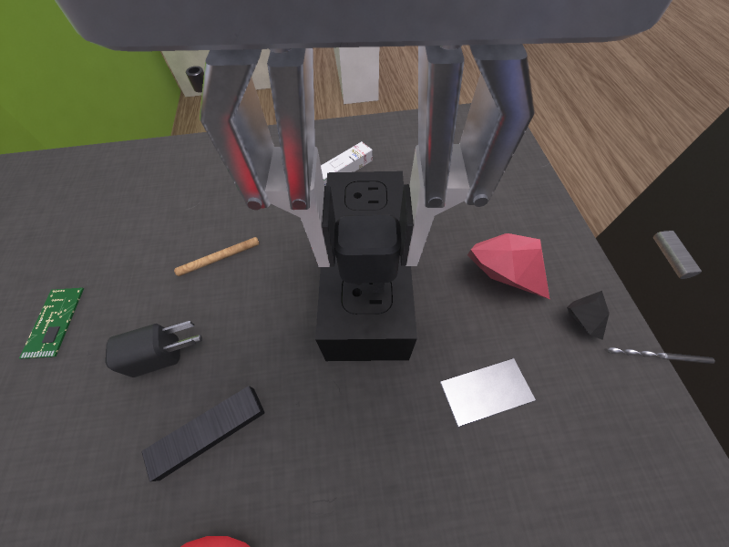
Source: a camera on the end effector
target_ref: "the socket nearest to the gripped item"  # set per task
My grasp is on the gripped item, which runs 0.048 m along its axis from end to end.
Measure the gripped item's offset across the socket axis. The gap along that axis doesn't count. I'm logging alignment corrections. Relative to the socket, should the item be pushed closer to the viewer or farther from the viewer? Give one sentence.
It should be pushed closer to the viewer.

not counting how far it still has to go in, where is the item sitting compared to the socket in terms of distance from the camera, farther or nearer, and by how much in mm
farther, 2.8 mm

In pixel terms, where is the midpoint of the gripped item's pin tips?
(369,281)

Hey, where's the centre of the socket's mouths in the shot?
(366,292)

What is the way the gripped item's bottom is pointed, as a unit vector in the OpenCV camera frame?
[0.03, 0.49, 0.87]

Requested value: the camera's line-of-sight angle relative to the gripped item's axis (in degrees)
28.0°

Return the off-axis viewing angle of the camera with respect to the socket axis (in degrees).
26.2°

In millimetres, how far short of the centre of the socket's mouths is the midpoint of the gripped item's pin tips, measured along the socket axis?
7.8 mm

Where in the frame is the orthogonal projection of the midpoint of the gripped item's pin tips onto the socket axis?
(366,286)

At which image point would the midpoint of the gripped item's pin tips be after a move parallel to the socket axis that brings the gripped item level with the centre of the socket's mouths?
(369,287)
